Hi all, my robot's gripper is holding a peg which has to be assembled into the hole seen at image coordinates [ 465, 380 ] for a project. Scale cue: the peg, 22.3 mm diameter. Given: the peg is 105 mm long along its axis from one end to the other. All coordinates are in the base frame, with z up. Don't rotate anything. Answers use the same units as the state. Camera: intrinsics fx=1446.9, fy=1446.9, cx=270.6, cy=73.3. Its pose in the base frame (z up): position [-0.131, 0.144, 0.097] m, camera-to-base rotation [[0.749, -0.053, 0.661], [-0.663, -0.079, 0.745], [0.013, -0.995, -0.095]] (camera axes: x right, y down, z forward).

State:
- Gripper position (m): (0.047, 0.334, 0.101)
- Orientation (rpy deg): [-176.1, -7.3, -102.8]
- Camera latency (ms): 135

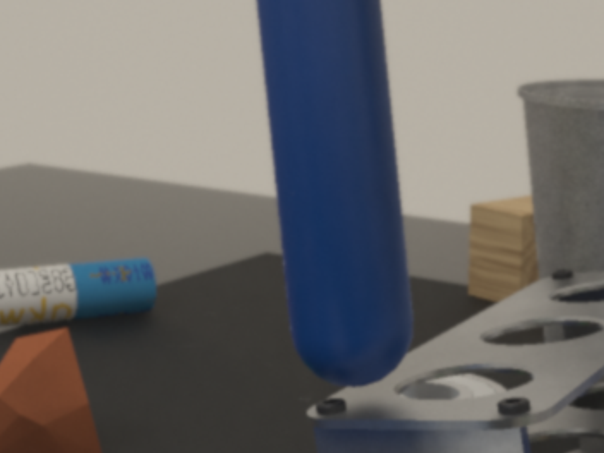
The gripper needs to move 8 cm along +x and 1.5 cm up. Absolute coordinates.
(0.127, 0.334, 0.116)
